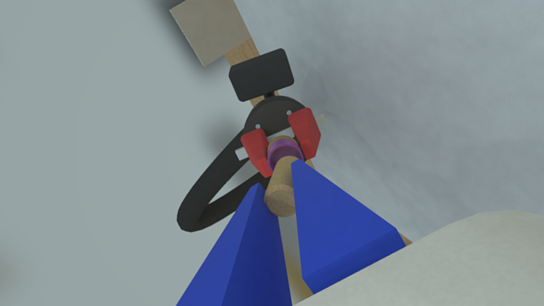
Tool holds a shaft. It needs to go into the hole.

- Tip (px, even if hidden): (290, 168)
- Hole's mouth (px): (285, 161)
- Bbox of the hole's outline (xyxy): [270, 145, 301, 176]
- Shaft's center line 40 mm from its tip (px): (281, 202)
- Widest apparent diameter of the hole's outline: 32 px
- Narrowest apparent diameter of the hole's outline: 31 px
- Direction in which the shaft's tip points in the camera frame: [0.16, -0.36, 0.92]
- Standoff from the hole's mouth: 13.7 mm
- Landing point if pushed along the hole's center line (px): (288, 162)
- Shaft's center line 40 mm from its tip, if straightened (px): (297, 193)
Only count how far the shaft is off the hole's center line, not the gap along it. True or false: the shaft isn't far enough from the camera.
False
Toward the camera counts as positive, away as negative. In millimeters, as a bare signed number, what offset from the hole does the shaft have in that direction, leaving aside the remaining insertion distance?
-1.3
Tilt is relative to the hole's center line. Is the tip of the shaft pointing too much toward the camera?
Yes
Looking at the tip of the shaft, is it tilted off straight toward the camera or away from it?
Toward
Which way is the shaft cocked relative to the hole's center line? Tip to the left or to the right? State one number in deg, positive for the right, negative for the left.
12
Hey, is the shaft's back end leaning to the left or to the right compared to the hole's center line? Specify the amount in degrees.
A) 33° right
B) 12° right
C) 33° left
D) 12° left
D
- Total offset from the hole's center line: 2.1 mm
